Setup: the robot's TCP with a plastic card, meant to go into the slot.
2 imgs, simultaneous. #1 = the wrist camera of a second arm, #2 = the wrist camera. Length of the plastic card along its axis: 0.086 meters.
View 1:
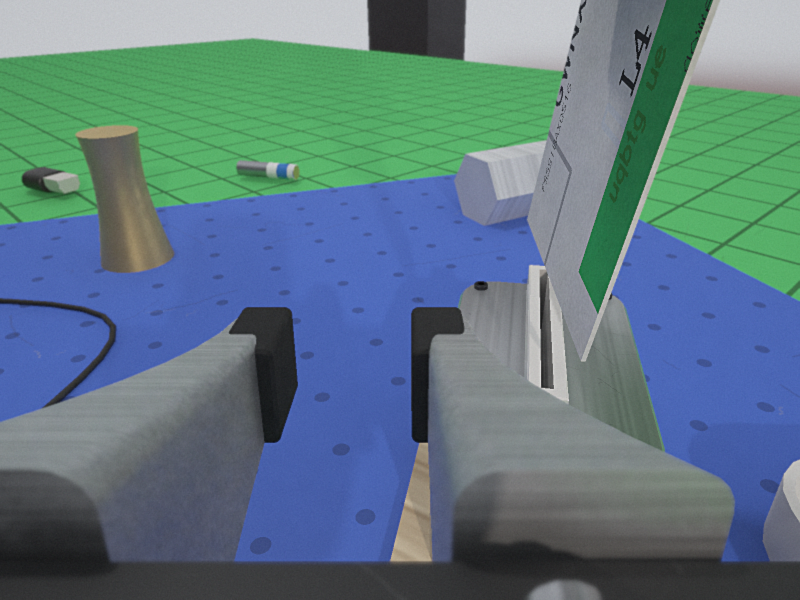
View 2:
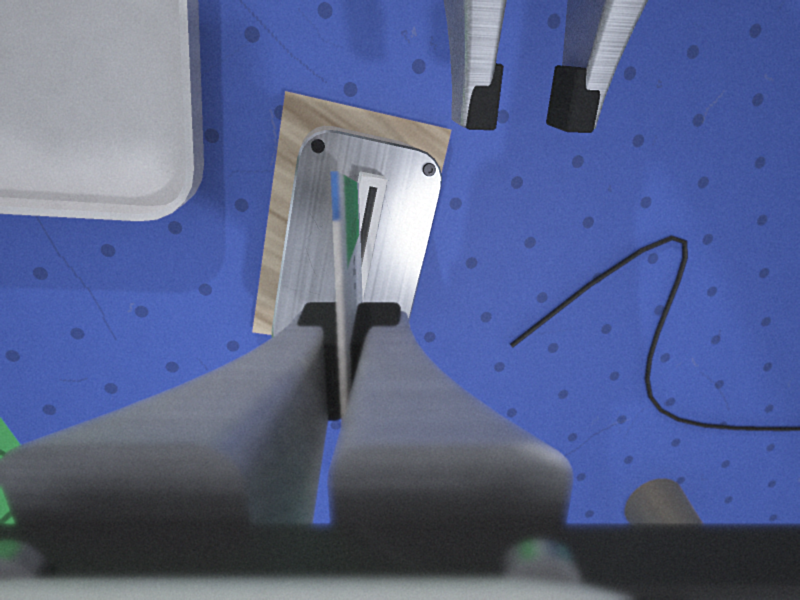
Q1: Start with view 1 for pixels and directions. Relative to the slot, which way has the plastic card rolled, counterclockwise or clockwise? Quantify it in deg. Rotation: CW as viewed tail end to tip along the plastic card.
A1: Counterclockwise, 13°
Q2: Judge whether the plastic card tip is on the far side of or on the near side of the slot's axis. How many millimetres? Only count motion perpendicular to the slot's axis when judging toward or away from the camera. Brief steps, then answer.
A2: View 1: tip at (551, 279), slot at (545, 319)
View 2: tip at (360, 278), slot at (356, 275)
Let g be the gap along the axis, d the offset away from view 1's camera, and s the offset to the right in view 1
s ≈ 0.3 mm
In view 1 it looks 8.9 mm out along the axis: 0.87 g + 0.49 d = 8.9
In view 2 it looks 1.2 mm out along the axis: 0.31 g + 0.84 d - 0.44 s = 1.2
Solving: g = 11.8 mm, d = -2.8 mm
Answer: Near side, 2.8 mm
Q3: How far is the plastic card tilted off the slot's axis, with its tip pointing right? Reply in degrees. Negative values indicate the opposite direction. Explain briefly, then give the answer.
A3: Tip at (551, 279)
50 mm back along its center line: (620, 44)
If it were straight, that would be at (580, 36)
The difference has a component of 40.2 px right
At about 5.82 px/mm, that's 40.2 / 5.82 = 6.9 mm
Its tail end leans asin(6.9 / 50) = 8° that way, so its tip points left
Answer: -8
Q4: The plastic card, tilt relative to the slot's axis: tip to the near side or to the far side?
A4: Far side
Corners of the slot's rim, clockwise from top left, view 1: (539, 269), (548, 269), (553, 389), (541, 387)
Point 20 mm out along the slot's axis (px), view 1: (554, 240)
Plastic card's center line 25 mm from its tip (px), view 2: (357, 294)
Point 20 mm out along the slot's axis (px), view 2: (361, 296)
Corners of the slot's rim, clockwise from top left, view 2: (369, 186), (377, 187), (344, 354), (336, 353)
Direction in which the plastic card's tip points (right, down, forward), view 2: [-0.05, -0.20, 0.98]
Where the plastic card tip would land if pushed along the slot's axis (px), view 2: (357, 266)
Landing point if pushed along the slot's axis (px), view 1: (546, 324)
